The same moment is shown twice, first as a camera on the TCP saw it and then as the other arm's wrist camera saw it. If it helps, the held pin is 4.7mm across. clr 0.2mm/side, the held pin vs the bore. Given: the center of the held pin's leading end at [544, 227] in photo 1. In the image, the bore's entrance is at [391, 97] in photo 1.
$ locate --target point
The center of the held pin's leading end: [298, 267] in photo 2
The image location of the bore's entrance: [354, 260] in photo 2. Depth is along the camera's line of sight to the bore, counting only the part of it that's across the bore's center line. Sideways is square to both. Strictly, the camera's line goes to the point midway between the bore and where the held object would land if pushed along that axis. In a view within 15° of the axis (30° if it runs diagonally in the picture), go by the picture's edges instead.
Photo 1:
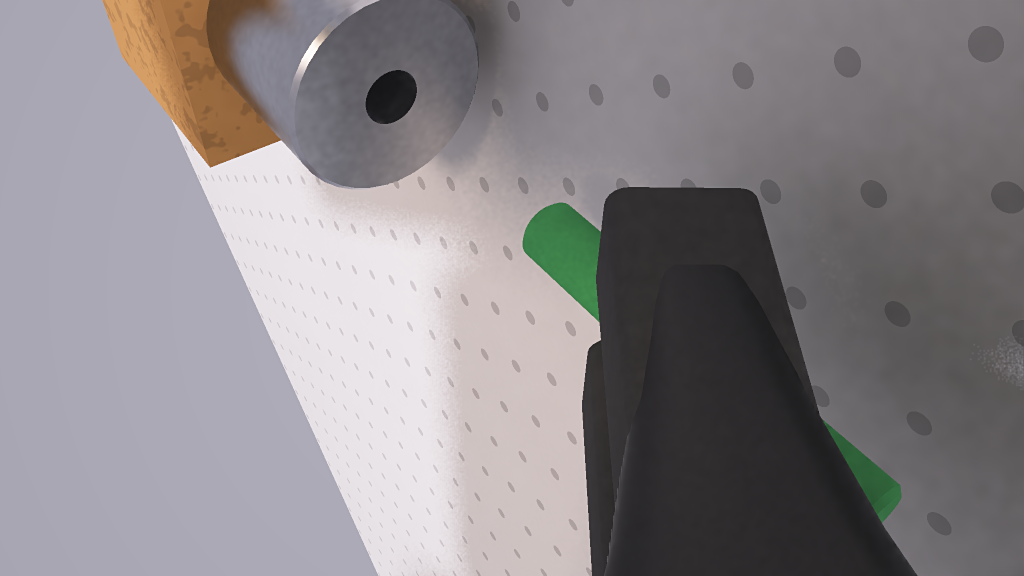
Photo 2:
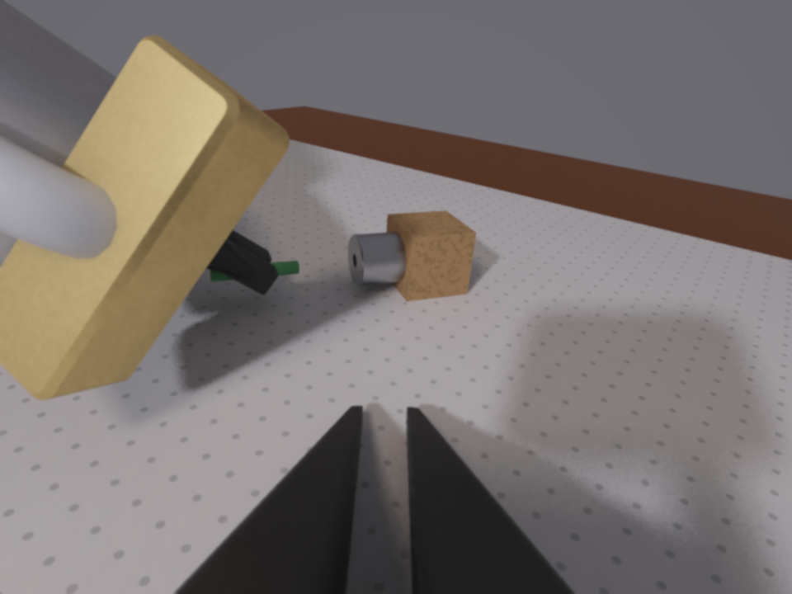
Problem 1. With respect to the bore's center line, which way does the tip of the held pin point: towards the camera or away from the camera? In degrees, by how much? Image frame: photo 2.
0.0°

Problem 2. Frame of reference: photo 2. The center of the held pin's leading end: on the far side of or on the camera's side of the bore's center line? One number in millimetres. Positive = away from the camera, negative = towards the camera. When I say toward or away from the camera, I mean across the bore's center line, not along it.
0.2

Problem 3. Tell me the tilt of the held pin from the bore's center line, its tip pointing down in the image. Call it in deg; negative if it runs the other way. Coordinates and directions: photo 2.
0.0

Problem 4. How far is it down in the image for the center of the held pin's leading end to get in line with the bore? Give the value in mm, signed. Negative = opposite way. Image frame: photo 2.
-0.5

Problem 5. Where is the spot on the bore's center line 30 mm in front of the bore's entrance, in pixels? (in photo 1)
[629, 311]

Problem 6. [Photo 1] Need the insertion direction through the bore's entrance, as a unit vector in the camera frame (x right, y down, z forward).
[-0.60, -0.59, 0.54]

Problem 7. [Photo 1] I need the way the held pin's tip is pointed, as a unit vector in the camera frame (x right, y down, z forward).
[-0.60, -0.59, 0.54]

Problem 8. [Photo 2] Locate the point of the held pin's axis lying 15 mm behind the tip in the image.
[253, 271]

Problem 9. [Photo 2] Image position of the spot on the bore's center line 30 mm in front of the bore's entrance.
[269, 268]

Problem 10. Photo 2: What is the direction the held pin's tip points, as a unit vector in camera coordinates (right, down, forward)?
[0.93, -0.11, 0.34]

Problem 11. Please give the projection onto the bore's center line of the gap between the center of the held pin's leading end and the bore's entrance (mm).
20.3

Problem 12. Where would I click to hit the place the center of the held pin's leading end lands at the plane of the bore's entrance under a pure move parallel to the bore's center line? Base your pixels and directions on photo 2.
[354, 261]

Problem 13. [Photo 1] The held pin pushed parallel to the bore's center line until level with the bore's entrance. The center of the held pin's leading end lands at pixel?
[397, 95]
